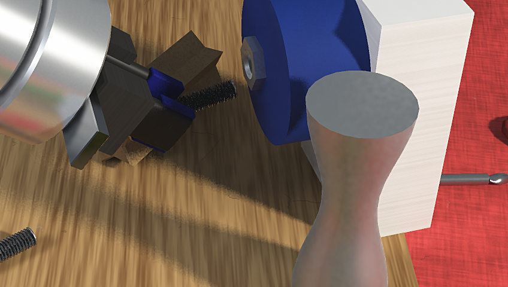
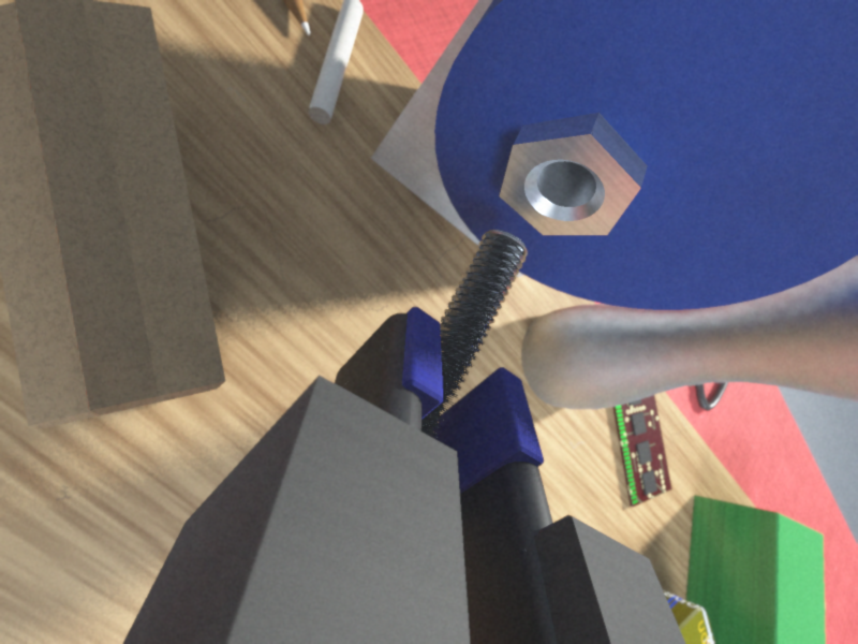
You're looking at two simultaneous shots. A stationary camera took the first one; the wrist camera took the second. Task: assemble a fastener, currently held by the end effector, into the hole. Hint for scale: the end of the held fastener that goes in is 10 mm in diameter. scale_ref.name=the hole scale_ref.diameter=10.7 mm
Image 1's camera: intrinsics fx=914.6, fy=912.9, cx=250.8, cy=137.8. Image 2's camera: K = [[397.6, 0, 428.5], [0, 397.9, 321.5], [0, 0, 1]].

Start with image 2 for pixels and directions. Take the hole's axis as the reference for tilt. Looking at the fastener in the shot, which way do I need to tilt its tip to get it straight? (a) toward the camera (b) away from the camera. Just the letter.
b

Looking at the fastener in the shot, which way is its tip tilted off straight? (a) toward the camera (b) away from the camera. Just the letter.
a

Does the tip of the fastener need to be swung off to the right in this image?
No.

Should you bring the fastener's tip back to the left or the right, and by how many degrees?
The left, 3.1°

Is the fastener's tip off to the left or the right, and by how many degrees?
The right, 3.1°

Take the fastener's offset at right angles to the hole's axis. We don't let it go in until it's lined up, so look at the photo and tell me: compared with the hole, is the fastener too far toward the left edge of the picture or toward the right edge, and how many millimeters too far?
Toward the left edge, 6 mm

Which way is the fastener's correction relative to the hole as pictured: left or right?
Right

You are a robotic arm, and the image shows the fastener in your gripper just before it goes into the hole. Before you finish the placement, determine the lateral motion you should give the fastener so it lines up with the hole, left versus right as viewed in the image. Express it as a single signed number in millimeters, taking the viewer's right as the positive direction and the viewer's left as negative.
+6 mm

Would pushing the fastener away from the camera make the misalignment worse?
Yes

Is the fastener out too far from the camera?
Yes
